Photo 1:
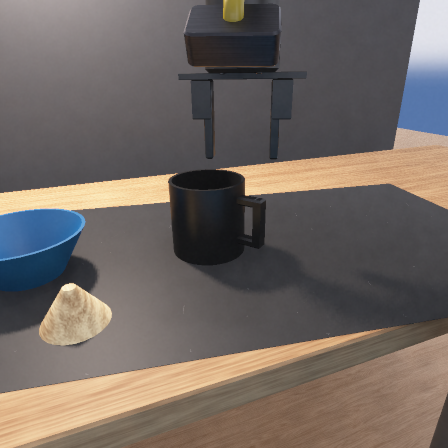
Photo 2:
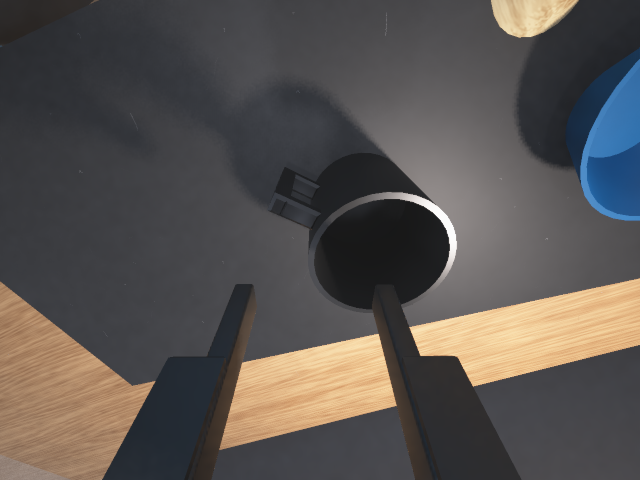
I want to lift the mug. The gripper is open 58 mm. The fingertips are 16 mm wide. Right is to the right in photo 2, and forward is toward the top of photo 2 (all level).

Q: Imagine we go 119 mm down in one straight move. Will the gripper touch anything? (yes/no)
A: yes
